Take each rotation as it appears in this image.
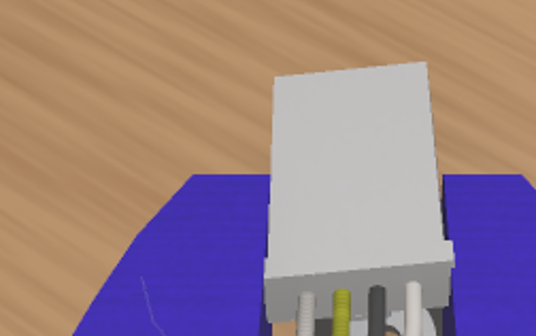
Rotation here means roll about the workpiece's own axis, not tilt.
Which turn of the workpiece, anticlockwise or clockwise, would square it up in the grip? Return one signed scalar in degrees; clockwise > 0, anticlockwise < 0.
+6.6
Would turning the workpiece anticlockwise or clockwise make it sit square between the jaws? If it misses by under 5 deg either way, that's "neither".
Clockwise
